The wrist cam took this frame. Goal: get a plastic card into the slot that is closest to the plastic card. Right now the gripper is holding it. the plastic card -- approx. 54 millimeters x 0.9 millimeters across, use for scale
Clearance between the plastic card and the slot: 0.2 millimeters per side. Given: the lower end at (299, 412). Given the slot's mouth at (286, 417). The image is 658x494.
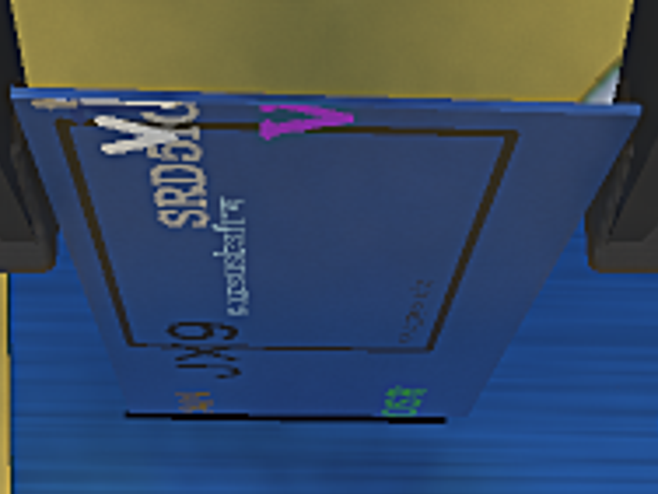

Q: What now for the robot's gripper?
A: Shift the plastic card 2.1 mm left and 2.2 mm to the far side. Then push it straight in.
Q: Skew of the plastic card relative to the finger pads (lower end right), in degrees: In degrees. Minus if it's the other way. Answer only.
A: -2.9
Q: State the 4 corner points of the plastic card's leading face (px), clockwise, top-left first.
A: (138, 407), (458, 411), (458, 417), (138, 413)
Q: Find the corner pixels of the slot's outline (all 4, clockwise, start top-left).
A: (131, 411), (439, 416), (439, 423), (131, 418)
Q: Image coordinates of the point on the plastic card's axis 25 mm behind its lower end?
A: (305, 356)
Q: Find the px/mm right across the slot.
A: 5.9
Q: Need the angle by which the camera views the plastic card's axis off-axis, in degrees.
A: 17.0
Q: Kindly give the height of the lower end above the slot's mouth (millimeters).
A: 10.7
